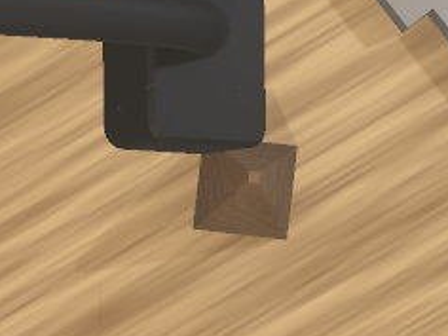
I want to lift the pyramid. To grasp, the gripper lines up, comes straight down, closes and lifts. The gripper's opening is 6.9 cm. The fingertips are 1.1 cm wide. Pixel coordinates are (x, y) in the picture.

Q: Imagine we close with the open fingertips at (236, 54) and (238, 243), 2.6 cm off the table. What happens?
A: It's held firmly, and lifts cleanly.
